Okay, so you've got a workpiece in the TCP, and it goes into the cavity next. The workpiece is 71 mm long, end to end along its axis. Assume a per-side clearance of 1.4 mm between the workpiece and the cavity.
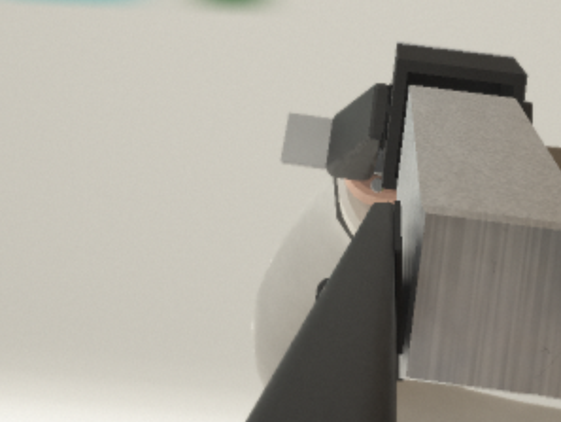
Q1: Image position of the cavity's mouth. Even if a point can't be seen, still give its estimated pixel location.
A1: (454,131)
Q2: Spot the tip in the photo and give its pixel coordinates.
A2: (455,143)
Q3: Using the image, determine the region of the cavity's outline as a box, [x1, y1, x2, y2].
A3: [394, 71, 514, 191]
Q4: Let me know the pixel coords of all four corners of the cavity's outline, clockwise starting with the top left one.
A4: (407,71), (514,85), (501,191), (394,178)
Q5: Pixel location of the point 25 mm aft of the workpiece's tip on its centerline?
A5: (466,183)
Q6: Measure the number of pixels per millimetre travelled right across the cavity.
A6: 3.7
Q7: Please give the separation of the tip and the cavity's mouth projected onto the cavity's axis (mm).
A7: 16.8
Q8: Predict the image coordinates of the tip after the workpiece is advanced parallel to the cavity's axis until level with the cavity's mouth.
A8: (450,122)
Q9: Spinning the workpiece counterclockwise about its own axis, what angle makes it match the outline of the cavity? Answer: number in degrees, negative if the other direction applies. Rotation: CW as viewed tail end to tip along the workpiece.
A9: 0
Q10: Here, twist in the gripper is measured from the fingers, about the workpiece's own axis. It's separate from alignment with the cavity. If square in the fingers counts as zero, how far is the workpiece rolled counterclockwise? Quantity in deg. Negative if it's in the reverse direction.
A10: -8
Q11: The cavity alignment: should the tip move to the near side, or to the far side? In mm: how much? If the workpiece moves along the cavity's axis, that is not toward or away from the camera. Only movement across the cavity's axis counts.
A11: 2.8 mm to the far side
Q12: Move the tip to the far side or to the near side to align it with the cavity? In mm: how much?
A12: 2.8 mm to the far side
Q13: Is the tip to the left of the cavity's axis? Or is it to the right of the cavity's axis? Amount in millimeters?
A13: 0.4 mm left
